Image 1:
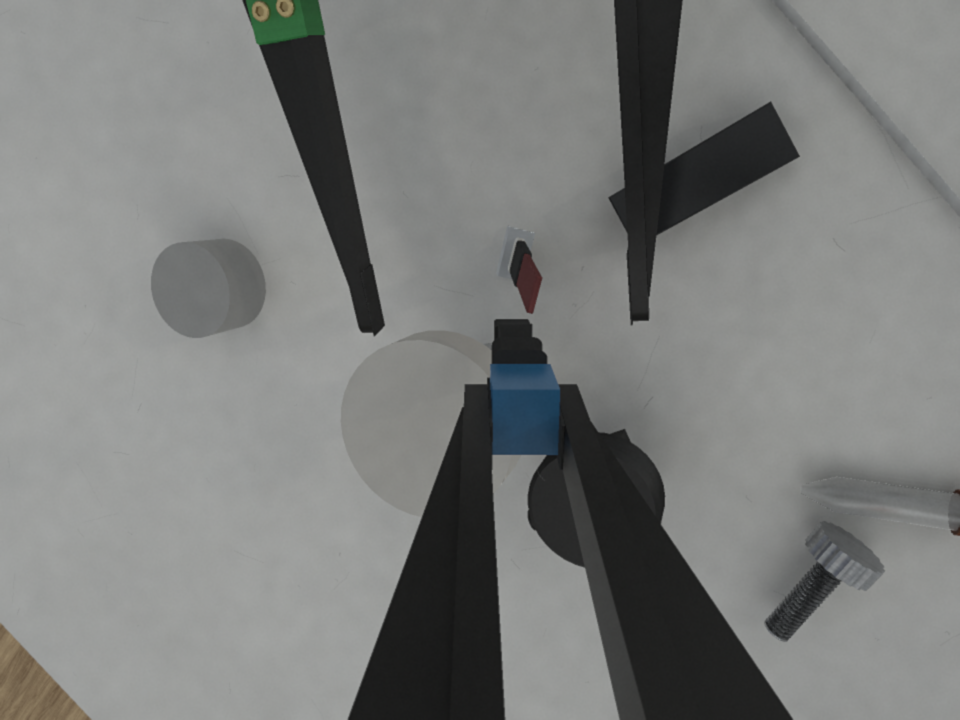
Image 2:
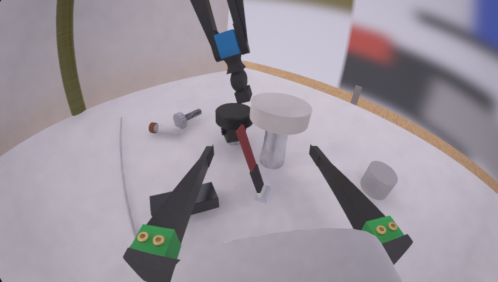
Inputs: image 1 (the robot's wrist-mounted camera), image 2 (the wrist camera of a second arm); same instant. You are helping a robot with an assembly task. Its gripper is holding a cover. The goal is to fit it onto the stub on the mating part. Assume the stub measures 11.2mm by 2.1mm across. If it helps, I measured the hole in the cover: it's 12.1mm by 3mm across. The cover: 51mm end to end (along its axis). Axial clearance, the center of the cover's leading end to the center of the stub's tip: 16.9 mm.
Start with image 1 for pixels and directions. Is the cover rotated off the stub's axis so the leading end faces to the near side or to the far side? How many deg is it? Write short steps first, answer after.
Leading end at (511, 352)
50 mm back along its center line: (525, 420)
If it were straight, that would be at (528, 427)
The difference has a component of 8.3 px to the near side
At about 4.57 px/mm, that's 8.3 / 4.57 = 1.8 mm
Its rear end leans asin(1.8 / 50) = 2° that way, so its leading end points to the far side
Answer: 2° to the far side
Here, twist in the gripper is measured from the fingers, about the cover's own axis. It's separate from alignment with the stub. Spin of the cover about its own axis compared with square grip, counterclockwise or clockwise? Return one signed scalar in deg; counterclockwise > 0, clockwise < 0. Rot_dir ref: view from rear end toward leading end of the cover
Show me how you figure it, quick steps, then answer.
Across its leading end, its midline runs from (493, 352) to (528, 352)
Square in the fingers, that would run from (493, 352) to (528, 352)
So it's rolled about 0°
Answer: 0
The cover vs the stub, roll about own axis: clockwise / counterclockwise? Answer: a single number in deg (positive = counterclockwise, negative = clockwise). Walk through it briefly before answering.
Across its leading end, its midline runs from (493, 352) to (528, 352)
Matched to the stub, that would run from (494, 348) to (528, 356)
So it's rolled about 13° counterclockwise
Answer: 13
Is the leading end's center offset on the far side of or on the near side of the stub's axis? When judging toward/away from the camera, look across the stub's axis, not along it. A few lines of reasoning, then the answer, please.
Image 1: leading end at (511, 352), stub at (534, 295)
Image 2: leading end at (245, 99), stub at (239, 127)
Let g be the gap along the axis, d the offset away from image 1's camera, and s the offset to the right in image 1
s ≈ -11.0 mm
In image 1 it looks 11.4 mm out along the axis: 0.25 g + 0.96 d + 0.11 s = 11.4
In image 2 it looks 19.0 mm out along the axis: 0.93 g + 0.36 d - 0.01 s = 19.0
Solving: g = 16.9 mm, d = 8.7 mm
Answer: far side
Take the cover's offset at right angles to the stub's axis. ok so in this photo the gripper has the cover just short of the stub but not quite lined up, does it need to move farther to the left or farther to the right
farther to the right
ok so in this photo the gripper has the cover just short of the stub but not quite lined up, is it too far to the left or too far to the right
too far to the left
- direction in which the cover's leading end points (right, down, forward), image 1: [-0.01, -0.28, 0.96]
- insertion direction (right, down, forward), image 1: [-0.03, -0.31, 0.95]
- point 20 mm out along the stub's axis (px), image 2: (231, 102)
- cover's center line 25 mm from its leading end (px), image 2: (235, 67)
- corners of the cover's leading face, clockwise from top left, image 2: (241, 96), (252, 94), (250, 101), (237, 104)
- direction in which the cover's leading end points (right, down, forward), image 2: [0.26, 0.84, 0.47]
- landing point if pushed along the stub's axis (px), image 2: (251, 119)
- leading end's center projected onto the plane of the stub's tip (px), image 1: (507, 334)
